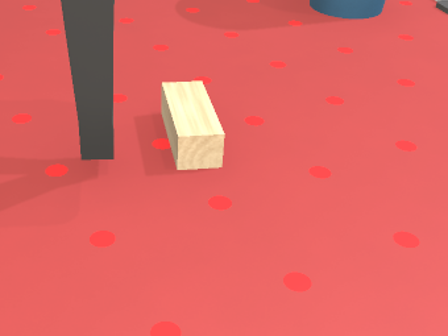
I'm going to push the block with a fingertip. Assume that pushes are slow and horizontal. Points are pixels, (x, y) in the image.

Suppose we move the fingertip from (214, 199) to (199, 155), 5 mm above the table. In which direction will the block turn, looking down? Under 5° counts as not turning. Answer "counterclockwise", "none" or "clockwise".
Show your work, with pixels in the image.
In the image, it goes mostly up.
The center of mass is at (190, 122). Projected to the push's height, it's at (190, 128).
The push's line passes through the center of mass.
Pushing up, through the center of mass, slides it with almost no turn.
Answer: none
